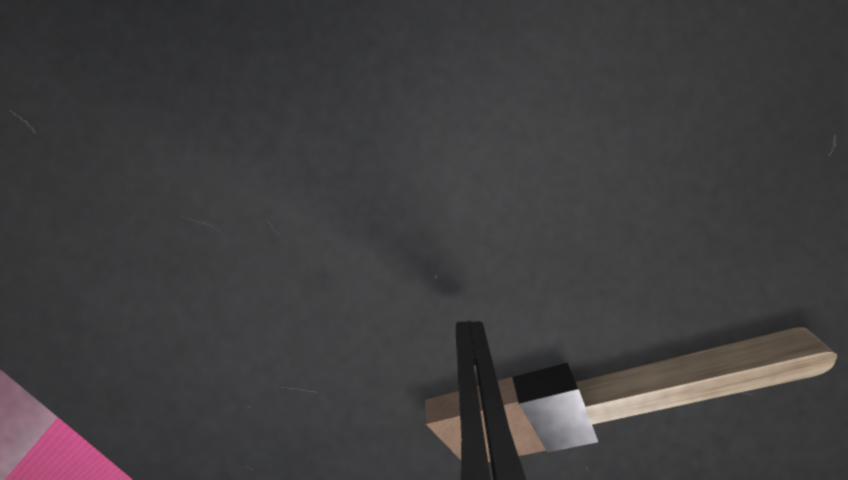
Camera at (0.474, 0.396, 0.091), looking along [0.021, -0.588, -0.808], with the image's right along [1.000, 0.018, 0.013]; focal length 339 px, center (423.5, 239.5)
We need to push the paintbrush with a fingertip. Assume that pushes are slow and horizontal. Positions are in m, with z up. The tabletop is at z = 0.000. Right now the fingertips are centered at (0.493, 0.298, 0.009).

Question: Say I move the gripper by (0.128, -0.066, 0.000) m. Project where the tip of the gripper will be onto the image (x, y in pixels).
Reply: (715, 414)

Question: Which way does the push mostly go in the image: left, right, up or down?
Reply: right

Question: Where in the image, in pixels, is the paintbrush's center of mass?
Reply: (571, 406)

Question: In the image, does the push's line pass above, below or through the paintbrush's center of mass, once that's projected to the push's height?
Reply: Above it

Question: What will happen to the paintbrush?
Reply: It slides, and turns clockwise by about 25° (seen from above).

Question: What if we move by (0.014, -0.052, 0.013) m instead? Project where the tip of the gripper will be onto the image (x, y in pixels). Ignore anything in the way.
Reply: (493, 430)

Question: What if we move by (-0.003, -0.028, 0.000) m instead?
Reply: (453, 368)

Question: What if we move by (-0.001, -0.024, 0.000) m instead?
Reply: (459, 363)
